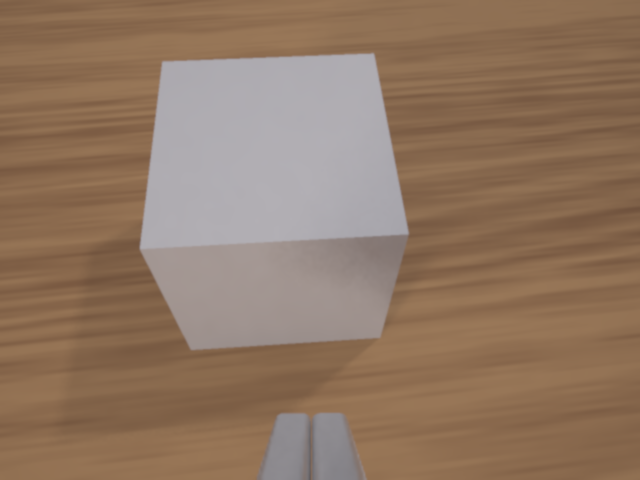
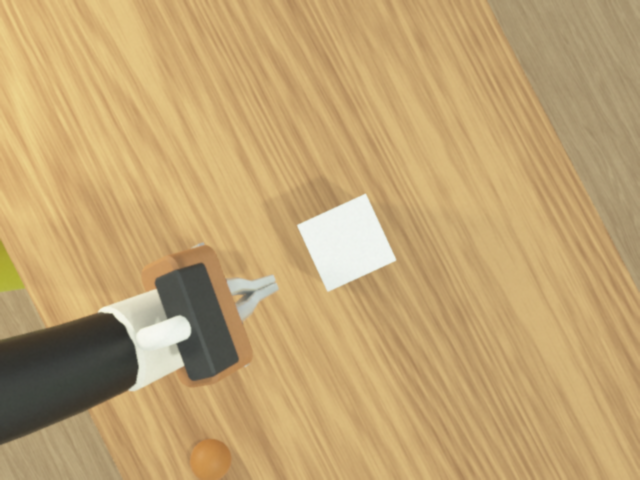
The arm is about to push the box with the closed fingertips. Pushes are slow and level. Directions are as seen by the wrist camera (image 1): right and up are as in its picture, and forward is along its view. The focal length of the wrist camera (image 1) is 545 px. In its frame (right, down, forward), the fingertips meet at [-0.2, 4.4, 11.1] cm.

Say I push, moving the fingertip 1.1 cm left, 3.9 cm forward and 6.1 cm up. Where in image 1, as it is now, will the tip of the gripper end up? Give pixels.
[273, 176]

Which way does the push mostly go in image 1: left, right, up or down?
up

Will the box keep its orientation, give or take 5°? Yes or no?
Yes

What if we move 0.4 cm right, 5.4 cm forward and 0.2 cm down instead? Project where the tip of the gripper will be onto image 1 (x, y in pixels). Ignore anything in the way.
[328, 391]

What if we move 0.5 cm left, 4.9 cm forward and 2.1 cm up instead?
[298, 317]

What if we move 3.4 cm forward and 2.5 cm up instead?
[313, 309]
